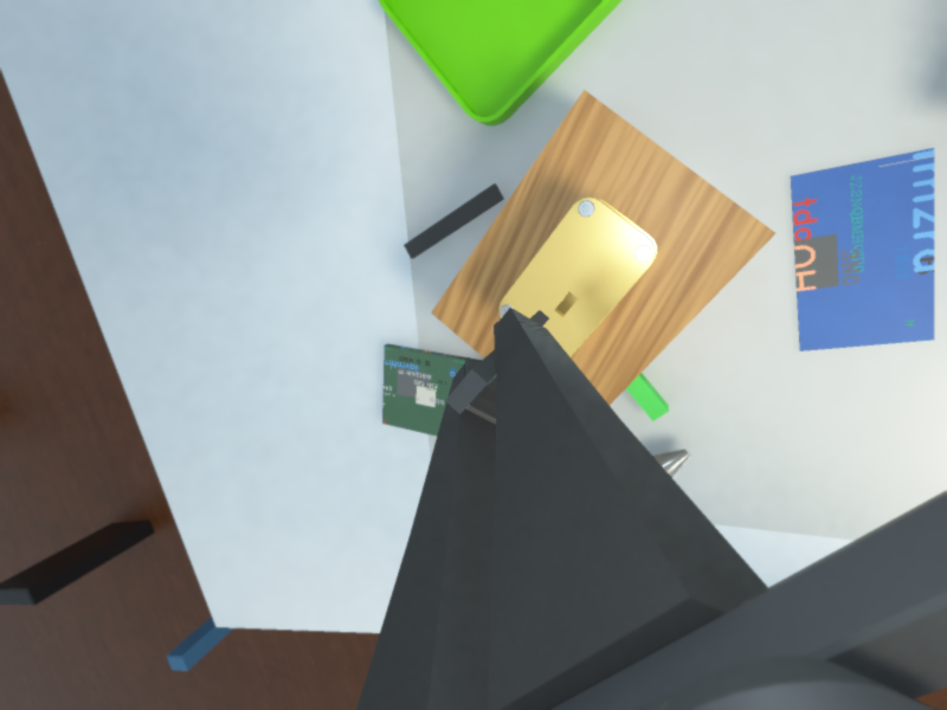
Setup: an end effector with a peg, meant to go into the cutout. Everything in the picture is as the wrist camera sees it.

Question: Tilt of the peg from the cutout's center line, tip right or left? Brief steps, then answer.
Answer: Tip at (535, 324)
50 mm back along its center line: (491, 367)
If it were straight, that would be at (485, 362)
The difference has a component of 5.6 px right
At about 3.96 px/mm, that's 5.6 / 3.96 = 1.4 mm
Its rear end leans asin(1.4 / 50) = 2° that way, so its tip points left
So: left
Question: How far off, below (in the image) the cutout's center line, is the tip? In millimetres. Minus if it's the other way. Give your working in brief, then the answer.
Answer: Tip at (535, 324), cutout at (566, 304)
Gap along the axis ≈ 54.5 mm
Pushed straight in, it lands at (566, 301)
Its miss has a component of 3.0 px up in the image
Scale that way ≈ 2.36 px/mm
Offset = 3.0 / 2.36 = 1.3 mm
So: -1.3
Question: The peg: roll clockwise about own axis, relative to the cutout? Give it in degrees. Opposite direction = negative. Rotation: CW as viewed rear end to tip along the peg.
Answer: 2
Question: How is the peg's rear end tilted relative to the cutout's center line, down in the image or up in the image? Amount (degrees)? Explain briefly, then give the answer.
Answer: Tip at (535, 324)
50 mm back along its center line: (491, 367)
If it were straight, that would be at (485, 362)
The difference has a component of 4.5 px down in the image
At about 4.0 px/mm, that's 4.5 / 4.0 = 1.1 mm
Its rear end leans asin(1.1 / 50) = 1° that way, so its tip points up in the image
So: down, 1°
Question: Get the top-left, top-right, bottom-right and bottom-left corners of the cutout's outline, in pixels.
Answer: (569, 291), (578, 298), (562, 317), (554, 310)
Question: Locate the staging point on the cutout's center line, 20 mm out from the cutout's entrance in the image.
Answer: (556, 312)
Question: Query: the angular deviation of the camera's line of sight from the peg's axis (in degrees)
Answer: 17°
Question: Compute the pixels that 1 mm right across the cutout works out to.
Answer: 2.4
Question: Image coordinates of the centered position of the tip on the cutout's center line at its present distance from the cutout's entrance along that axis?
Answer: (535, 328)
